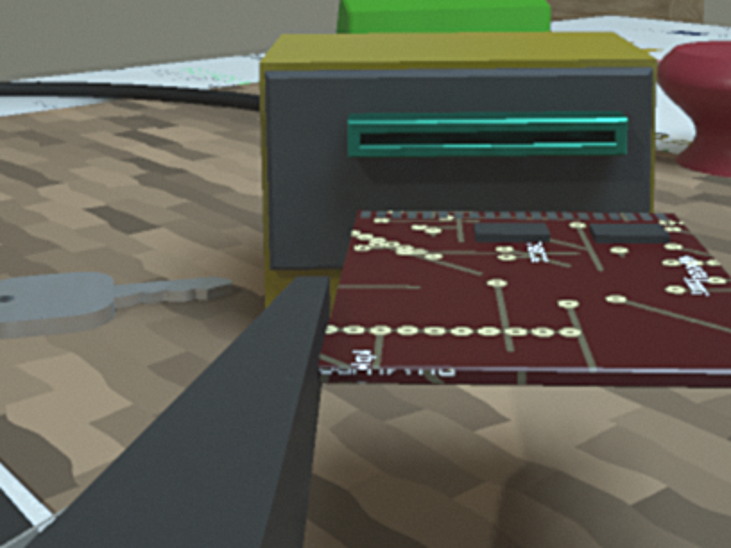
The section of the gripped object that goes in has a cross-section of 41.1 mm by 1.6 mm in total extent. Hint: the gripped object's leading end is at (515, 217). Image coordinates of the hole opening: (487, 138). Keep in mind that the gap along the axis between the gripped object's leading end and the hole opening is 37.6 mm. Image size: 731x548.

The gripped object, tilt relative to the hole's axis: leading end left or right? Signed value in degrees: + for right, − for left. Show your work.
Leading end at (515, 217)
50 mm back along its center line: (558, 356)
If it were straight, that would be at (575, 378)
The difference has a component of 17.5 px left
At about 11.47 px/mm, that's 17.5 / 11.47 = 1.5 mm
Its back end leans asin(1.5 / 50) = 2° that way, so its leading end points right
So: 2
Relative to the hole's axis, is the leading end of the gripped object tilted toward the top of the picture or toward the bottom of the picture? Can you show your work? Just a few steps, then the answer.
Leading end at (515, 217)
50 mm back along its center line: (558, 356)
If it were straight, that would be at (575, 378)
The difference has a component of 21.4 px toward the top of the picture
At about 10.92 px/mm, that's 21.4 / 10.92 = 2.0 mm
Its back end leans asin(2.0 / 50) = 2° that way, so its leading end points toward the bottom of the picture
So: Down
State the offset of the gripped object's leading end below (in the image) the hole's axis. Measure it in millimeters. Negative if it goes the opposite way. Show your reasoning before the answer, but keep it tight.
Leading end at (515, 217), hole at (487, 138)
Gap along the axis ≈ 37.6 mm
Pushed straight in, it lands at (491, 153)
Its miss has a component of 14.4 px toward the bottom of the picture
Scale that way ≈ 6.0 px/mm
Offset = 14.4 / 6.0 = 2.4 mm
So: 2.4
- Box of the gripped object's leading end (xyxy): [359, 210, 672, 224]
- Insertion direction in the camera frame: [0.00, -0.14, 0.99]
